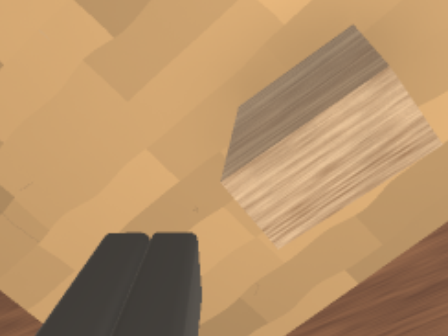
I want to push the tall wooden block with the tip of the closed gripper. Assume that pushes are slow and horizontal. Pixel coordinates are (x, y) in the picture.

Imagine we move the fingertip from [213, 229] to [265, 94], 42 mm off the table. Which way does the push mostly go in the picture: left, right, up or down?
up

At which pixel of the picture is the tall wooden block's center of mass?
[320, 121]

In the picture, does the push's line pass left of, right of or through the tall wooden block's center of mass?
Left of it

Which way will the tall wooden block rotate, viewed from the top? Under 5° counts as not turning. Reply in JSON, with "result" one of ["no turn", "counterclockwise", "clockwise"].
{"result": "clockwise"}
